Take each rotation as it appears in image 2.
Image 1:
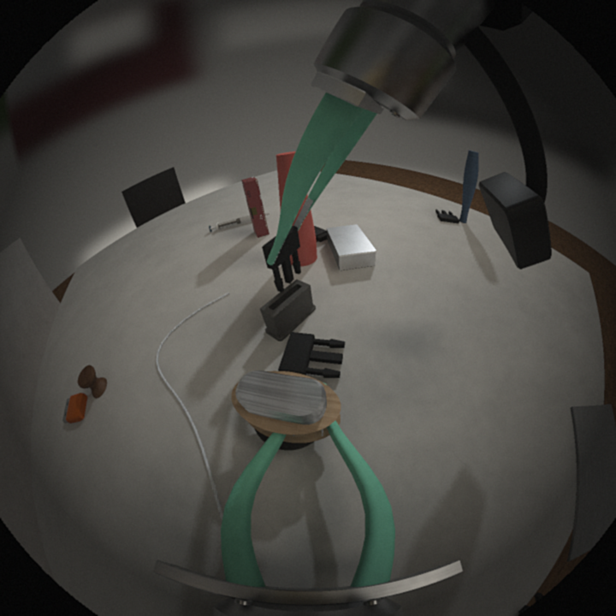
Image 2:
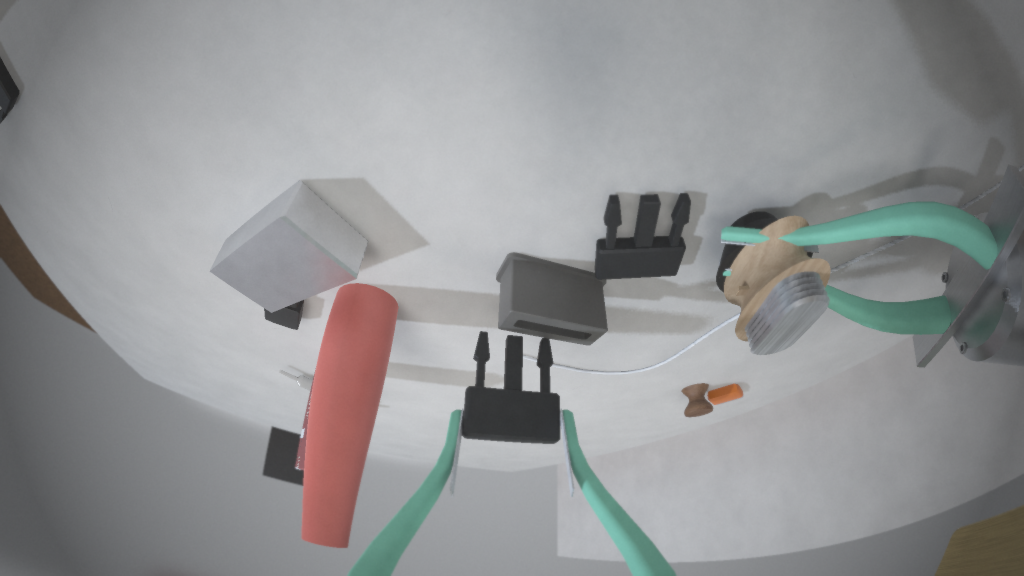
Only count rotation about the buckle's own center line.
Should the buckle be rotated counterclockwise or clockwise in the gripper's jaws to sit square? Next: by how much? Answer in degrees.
Counterclockwise, 10.7°
